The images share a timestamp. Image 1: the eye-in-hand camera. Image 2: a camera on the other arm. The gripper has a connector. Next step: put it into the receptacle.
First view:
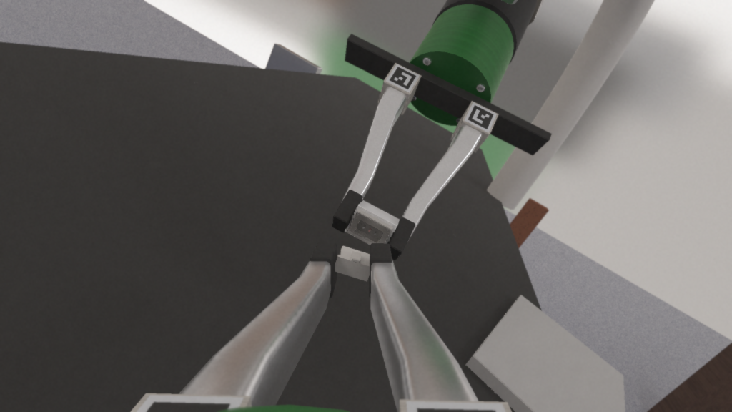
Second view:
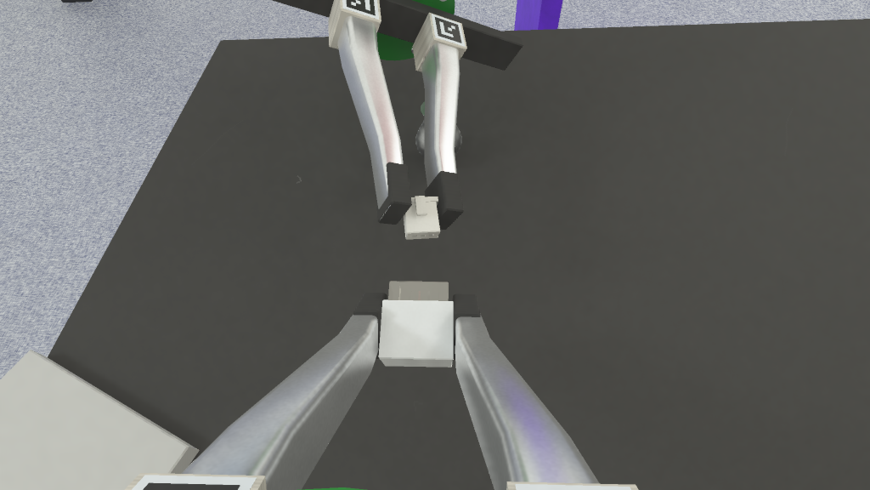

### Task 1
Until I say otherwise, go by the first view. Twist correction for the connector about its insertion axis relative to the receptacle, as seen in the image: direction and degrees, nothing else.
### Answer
clockwise 8°

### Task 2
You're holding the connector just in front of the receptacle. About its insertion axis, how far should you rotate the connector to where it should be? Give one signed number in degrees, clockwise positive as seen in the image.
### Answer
+8°

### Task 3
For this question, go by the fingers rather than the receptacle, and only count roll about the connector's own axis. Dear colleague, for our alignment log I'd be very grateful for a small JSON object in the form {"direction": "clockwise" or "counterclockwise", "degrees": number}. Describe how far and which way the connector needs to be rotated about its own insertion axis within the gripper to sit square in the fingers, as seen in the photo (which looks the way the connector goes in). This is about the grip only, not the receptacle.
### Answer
{"direction": "counterclockwise", "degrees": 18}

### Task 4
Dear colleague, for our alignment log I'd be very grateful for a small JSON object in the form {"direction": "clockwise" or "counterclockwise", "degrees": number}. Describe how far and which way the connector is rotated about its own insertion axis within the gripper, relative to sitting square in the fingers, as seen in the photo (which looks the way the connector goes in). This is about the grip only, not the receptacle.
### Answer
{"direction": "clockwise", "degrees": 18}

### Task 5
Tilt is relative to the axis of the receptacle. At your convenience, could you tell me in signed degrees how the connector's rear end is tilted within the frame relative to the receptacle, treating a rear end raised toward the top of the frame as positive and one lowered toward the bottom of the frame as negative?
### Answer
-4°

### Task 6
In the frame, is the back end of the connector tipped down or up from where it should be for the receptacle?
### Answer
down

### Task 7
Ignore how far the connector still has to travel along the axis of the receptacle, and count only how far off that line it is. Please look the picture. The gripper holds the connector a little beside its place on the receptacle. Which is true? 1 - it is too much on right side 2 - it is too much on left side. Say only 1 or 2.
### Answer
2

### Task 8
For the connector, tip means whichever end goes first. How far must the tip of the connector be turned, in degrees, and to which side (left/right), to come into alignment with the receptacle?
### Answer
7 degrees, right

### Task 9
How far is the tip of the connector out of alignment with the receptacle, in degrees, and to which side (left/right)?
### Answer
7 degrees, left

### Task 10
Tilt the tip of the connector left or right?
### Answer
Right

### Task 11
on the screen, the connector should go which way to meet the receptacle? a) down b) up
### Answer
b

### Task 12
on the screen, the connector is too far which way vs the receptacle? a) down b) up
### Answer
a
